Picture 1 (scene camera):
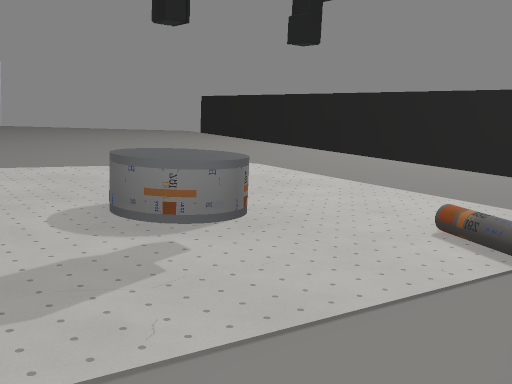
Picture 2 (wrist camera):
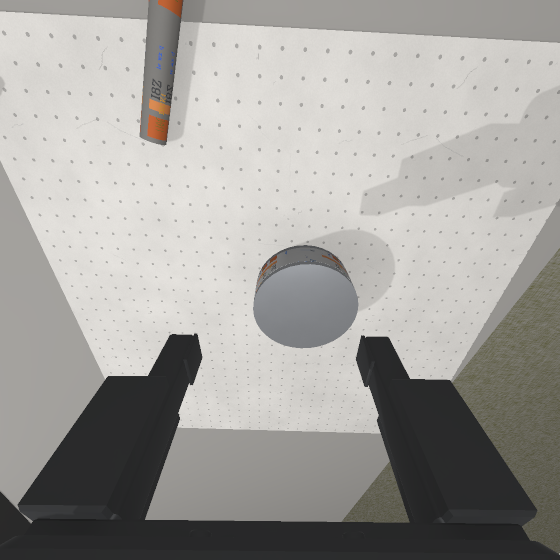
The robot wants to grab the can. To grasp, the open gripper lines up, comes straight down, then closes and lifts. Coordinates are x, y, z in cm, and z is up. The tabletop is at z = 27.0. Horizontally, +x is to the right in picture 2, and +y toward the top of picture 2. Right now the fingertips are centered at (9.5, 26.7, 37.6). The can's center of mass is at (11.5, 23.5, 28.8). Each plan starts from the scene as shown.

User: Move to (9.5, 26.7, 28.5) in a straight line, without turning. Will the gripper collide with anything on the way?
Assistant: Yes

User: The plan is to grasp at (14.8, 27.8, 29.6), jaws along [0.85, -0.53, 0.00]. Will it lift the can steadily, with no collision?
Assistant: No.

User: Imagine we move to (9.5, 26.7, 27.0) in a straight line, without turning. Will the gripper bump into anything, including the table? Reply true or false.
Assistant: true

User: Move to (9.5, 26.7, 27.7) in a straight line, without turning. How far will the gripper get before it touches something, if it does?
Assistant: About 7.2 cm
